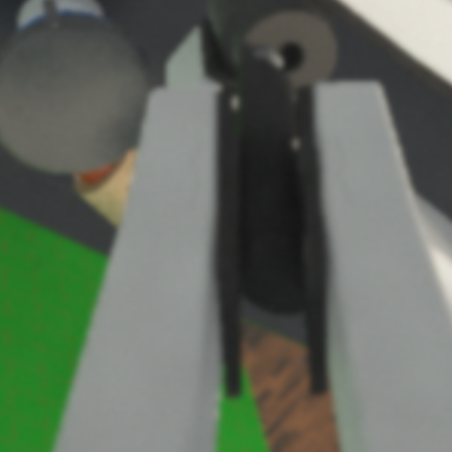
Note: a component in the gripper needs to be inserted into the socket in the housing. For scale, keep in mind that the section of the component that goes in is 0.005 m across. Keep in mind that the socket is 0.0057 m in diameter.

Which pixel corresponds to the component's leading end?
(264, 61)
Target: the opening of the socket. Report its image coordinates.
(288, 57)
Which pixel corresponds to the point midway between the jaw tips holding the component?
(267, 151)
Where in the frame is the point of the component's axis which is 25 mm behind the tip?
(267, 156)
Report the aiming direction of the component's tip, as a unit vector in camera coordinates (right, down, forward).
[-0.04, -0.60, 0.80]
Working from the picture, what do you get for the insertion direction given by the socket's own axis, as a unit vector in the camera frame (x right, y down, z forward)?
[-0.22, -0.51, 0.83]
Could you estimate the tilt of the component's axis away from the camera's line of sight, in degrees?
33
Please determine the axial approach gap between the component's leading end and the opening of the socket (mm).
0.6
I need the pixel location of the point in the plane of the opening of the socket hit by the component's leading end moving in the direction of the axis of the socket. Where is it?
(263, 59)
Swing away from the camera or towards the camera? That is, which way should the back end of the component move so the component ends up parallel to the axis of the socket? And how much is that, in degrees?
1 deg towards
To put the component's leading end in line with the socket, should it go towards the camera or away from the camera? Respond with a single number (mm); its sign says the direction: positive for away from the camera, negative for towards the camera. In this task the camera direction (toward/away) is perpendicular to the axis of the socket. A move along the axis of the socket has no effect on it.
+1.4
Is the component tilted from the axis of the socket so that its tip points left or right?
right
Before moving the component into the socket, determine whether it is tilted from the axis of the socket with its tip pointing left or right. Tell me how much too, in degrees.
11 deg right
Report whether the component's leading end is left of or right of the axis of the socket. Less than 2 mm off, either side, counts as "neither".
left
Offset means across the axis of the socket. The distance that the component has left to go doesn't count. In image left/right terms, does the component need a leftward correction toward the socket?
No
